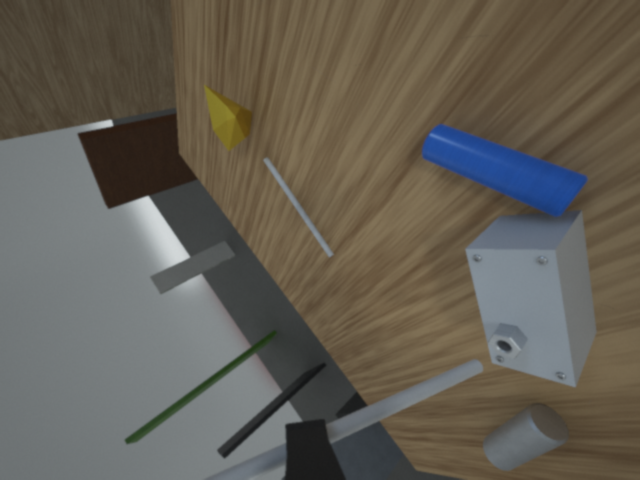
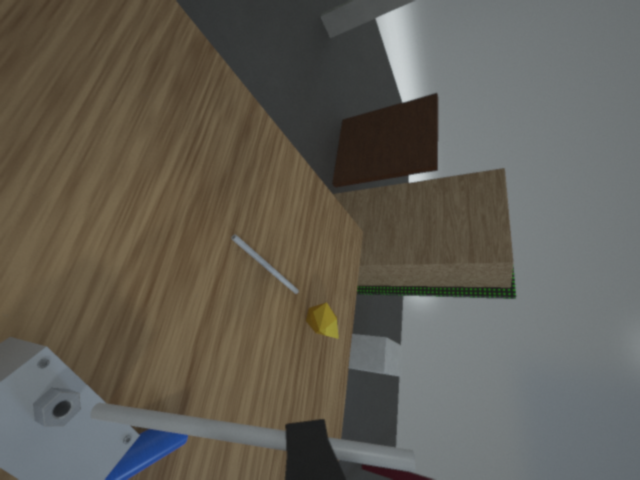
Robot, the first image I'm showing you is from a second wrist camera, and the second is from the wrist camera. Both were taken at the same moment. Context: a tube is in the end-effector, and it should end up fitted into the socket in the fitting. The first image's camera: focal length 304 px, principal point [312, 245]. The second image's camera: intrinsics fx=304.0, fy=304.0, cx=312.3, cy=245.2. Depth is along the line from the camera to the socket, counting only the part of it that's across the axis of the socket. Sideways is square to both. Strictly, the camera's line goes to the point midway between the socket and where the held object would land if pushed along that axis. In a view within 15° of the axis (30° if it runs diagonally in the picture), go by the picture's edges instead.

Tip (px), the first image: [477, 365]
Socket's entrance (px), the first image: [503, 346]
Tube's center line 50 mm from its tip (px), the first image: [401, 400]
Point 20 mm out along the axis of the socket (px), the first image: [488, 370]
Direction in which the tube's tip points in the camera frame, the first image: [0.91, -0.17, 0.39]
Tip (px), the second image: [96, 410]
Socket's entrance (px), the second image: [62, 409]
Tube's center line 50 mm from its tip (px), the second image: [197, 426]
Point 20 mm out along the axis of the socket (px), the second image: [83, 418]
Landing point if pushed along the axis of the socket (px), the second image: [75, 401]
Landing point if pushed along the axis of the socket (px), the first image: [493, 341]
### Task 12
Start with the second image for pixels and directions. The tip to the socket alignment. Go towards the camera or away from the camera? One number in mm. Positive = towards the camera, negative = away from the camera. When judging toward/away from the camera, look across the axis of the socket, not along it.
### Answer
3
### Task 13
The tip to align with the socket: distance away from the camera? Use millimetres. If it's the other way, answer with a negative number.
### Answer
-3
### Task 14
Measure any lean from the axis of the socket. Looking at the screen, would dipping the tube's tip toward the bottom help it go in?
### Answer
No
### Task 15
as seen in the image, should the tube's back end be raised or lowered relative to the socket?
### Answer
it should be lowered.
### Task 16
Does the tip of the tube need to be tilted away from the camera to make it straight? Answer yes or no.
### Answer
yes
